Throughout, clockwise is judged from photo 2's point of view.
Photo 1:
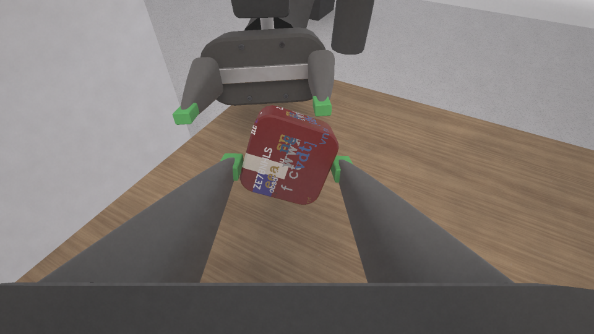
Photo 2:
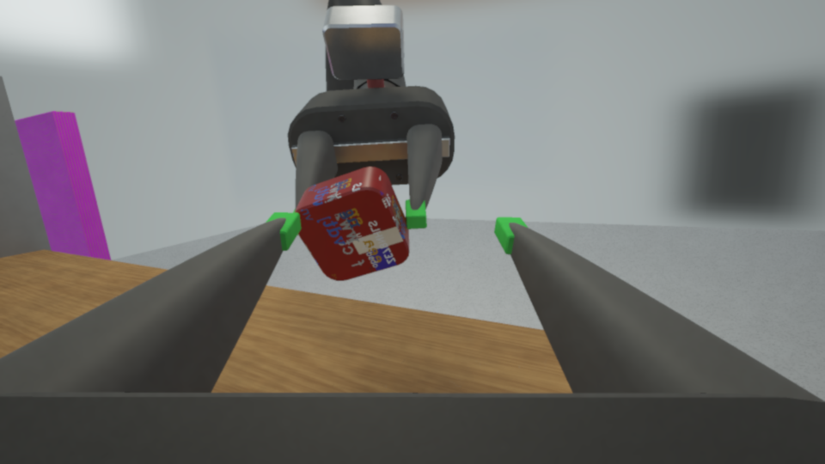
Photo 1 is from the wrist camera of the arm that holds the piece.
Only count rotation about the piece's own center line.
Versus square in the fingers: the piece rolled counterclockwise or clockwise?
Counterclockwise

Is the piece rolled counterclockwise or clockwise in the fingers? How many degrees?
16.5 deg counterclockwise
